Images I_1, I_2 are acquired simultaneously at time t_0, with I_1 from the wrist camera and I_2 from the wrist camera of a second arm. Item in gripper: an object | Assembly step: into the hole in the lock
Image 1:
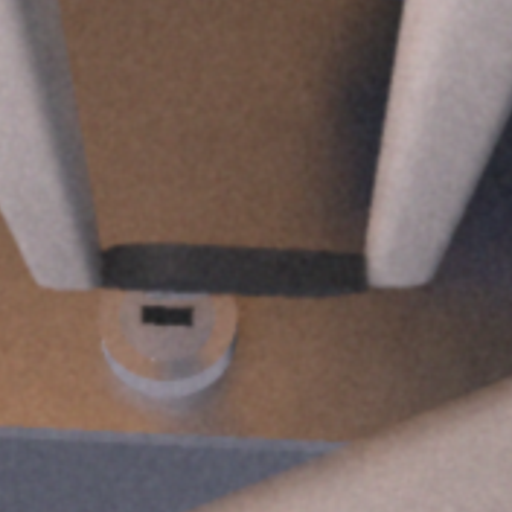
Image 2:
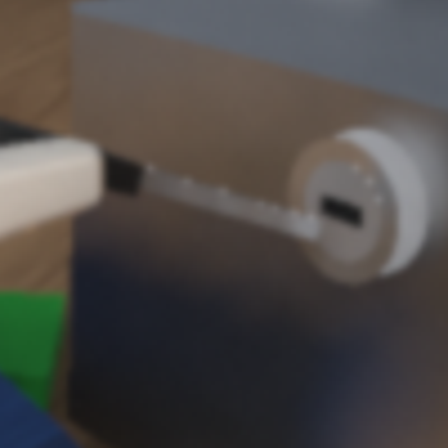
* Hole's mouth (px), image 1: (167, 316)
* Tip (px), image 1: (161, 290)
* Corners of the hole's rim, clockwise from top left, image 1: (141, 305), (194, 307), (193, 327), (140, 324)
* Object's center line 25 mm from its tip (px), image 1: (197, 280)
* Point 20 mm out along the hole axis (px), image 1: (159, 243)
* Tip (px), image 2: (314, 229)
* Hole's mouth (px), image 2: (341, 211)
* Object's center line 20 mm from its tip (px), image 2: (181, 189)
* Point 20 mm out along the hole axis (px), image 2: (227, 248)
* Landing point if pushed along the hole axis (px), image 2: (344, 219)
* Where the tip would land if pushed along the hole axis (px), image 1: (163, 309)
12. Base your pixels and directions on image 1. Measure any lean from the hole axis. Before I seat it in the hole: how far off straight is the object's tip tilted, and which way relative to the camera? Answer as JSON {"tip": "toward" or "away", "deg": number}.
{"tip": "away", "deg": 24.1}
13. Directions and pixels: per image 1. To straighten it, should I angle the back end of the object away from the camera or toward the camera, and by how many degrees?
Away from the camera, 24.1 degrees
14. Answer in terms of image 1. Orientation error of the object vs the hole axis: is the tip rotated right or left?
Left
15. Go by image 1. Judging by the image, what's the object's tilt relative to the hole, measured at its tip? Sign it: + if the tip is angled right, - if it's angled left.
-9.3°
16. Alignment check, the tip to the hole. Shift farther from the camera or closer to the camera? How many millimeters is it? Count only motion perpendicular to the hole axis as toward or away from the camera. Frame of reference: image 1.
1 mm closer
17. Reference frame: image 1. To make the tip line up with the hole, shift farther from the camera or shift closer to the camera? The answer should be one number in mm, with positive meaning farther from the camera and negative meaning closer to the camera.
-1
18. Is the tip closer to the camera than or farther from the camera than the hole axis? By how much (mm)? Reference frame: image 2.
0 mm
